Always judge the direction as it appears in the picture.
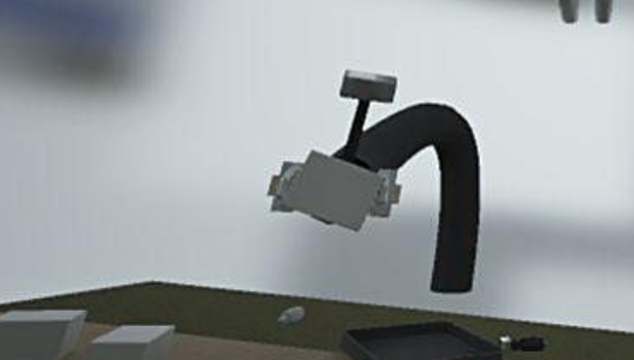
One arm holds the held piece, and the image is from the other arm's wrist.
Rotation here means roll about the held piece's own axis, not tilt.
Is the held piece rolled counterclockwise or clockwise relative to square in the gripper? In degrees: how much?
clockwise, 16°
